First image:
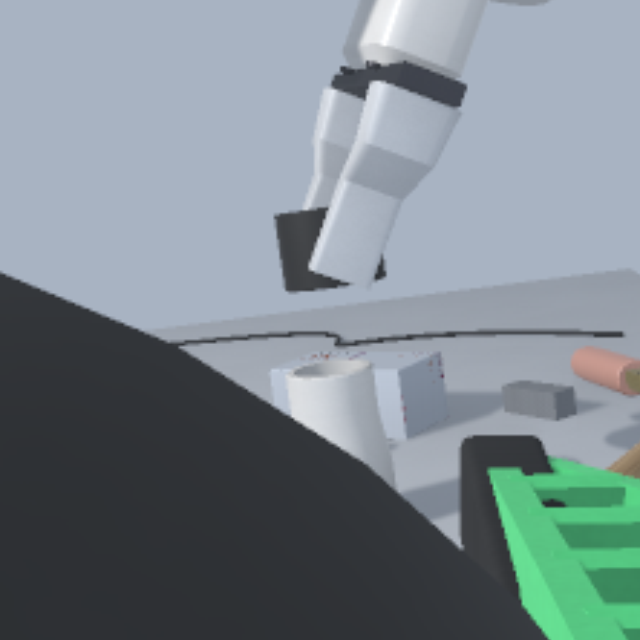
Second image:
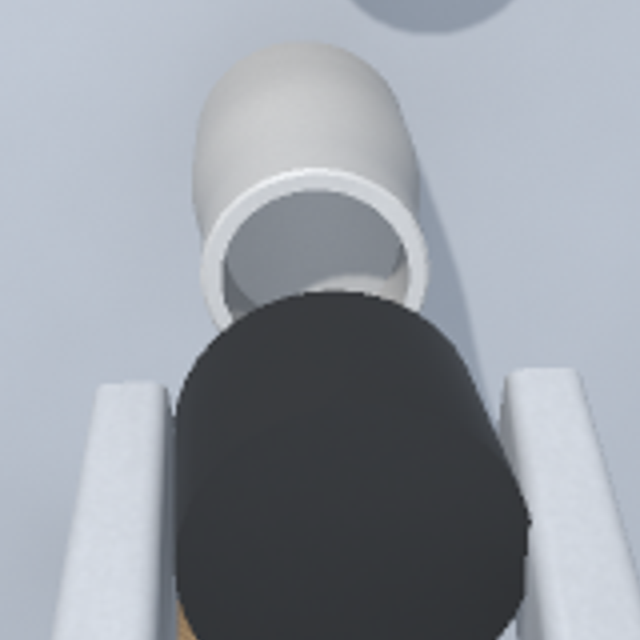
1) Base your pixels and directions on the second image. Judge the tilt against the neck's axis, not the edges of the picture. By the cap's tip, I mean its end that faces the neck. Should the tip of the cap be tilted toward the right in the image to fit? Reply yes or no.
yes
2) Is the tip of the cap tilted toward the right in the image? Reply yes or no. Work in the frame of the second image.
no
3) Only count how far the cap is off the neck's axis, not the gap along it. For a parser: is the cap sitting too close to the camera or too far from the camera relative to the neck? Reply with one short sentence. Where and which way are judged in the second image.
It is too far from the camera.
